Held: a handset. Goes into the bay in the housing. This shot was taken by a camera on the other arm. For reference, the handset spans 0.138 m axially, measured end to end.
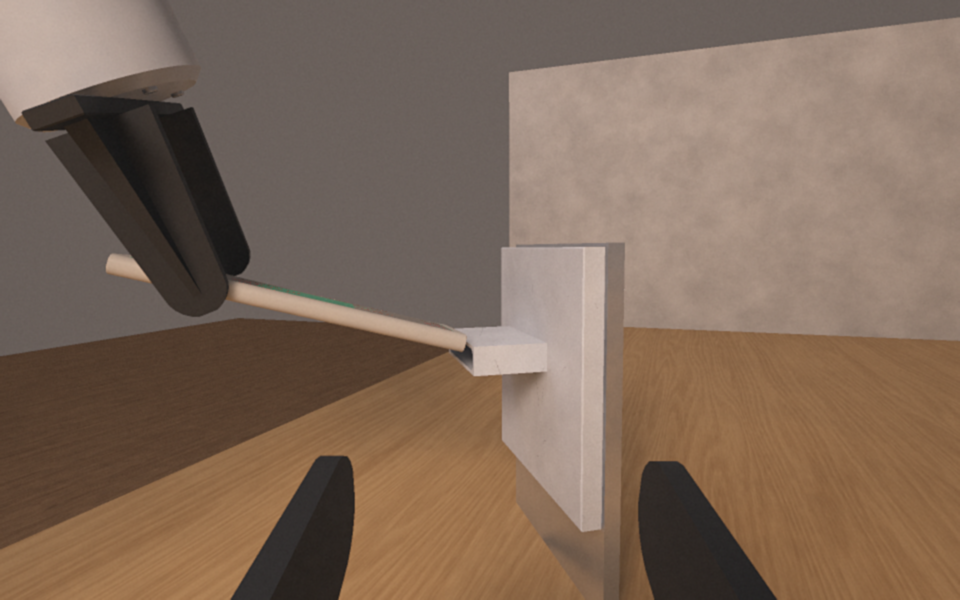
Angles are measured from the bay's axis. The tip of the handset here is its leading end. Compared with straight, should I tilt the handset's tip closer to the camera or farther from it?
Closer to the camera.

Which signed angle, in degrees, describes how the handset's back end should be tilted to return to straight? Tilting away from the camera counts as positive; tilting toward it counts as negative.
+2°

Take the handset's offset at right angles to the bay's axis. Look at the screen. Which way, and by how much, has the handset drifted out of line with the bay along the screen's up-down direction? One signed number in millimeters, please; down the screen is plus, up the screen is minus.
-6.1 mm

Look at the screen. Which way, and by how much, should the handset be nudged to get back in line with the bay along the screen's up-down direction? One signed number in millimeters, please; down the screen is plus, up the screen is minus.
+6.1 mm

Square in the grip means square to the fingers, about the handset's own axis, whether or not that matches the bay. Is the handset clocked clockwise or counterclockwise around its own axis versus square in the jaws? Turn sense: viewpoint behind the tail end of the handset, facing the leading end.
counterclockwise

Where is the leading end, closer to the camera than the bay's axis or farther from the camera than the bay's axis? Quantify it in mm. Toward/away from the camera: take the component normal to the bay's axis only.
Unclear from this view: somewhere between 8.0 mm closer and 2.0 mm farther. I'd look again from closer, or from another side.
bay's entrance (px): [460, 350]
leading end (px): [453, 337]
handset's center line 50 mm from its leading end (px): [347, 313]
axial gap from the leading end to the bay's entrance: 2.7 mm
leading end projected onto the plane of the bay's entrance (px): [459, 337]
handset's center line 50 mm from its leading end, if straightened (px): [344, 342]
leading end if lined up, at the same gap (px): [454, 350]
